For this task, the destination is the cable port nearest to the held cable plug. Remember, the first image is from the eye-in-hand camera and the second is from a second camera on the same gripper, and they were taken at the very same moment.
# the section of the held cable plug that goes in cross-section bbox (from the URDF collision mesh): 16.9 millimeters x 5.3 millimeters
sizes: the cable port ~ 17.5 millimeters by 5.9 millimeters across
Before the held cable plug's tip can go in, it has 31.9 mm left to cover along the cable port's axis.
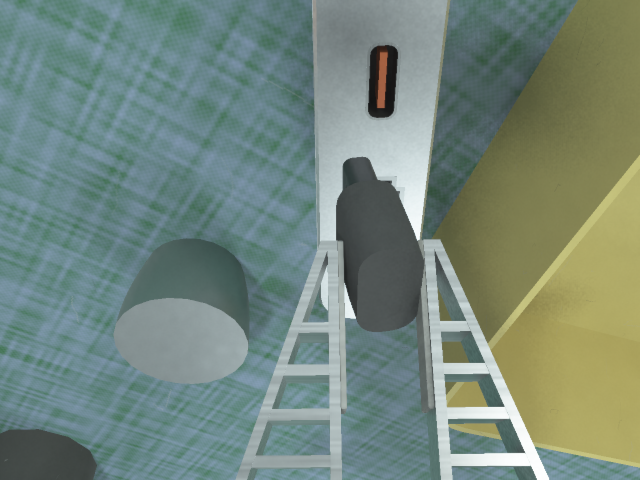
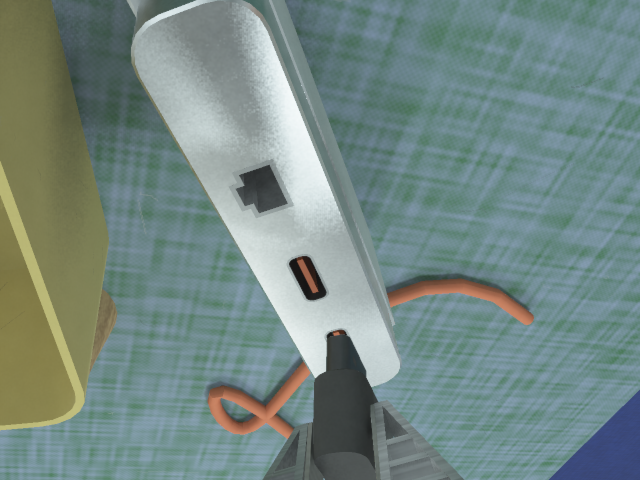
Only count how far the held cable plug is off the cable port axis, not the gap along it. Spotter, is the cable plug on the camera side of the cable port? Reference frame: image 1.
No
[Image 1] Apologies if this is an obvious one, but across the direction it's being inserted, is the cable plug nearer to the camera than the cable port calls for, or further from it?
further
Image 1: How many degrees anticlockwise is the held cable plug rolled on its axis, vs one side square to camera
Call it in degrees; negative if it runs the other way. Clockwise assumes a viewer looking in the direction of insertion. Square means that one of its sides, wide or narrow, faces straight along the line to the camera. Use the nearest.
-16
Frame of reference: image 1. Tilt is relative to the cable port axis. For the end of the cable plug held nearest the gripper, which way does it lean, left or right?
right
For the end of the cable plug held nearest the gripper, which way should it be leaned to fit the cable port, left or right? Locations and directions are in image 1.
left
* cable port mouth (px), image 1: [382, 82]
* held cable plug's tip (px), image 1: [355, 193]
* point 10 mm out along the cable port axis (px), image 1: [386, 106]
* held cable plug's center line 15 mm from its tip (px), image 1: [373, 245]
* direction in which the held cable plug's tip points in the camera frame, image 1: [-0.16, -0.64, 0.75]
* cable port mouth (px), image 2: [308, 278]
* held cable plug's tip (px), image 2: [347, 355]
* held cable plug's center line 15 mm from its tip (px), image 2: [347, 418]
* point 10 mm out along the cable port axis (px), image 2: [313, 307]
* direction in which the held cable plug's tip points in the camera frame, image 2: [0.02, -0.73, 0.68]
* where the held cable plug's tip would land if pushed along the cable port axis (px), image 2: [327, 255]
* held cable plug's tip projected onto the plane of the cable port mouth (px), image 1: [349, 107]
